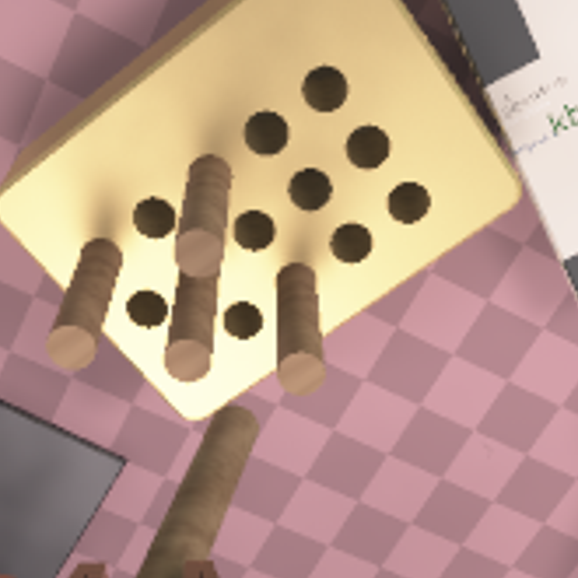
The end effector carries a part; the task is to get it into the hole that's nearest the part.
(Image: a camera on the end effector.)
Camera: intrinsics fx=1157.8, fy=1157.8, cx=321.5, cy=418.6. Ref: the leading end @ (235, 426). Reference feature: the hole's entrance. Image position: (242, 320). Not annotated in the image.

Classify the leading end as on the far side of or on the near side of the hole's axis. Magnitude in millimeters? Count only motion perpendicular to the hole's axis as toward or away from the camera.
Near side, 0.4 mm
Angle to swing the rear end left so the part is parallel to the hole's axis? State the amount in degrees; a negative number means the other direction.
-10.9
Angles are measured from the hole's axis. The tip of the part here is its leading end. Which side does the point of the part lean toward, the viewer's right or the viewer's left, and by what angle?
The viewer's right, 10.9°
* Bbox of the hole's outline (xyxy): [221, 301, 263, 339]
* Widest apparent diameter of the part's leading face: 48 px
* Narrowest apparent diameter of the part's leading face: 41 px
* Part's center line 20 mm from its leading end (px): (203, 498)
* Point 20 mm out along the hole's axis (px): (240, 371)
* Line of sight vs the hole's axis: 24.4 degrees
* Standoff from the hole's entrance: 38.6 mm
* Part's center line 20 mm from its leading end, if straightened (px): (231, 500)
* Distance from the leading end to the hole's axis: 0.6 mm
